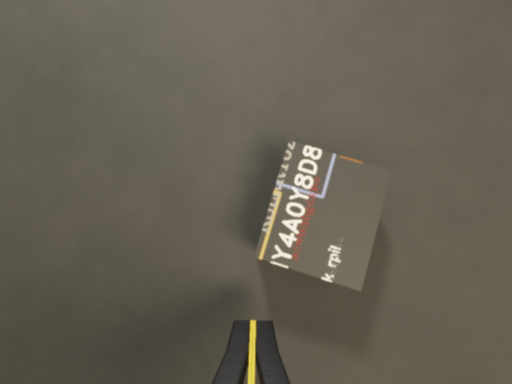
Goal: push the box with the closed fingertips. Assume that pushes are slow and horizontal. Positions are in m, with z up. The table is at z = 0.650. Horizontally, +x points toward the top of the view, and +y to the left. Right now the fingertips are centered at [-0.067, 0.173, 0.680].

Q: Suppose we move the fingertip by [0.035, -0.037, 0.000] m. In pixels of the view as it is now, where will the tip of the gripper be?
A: [321, 258]

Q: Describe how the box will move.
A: It slides, and turns counterclockwise by about 15° (seen from above).

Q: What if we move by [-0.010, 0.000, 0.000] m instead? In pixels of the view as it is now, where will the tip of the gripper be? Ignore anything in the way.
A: [253, 346]
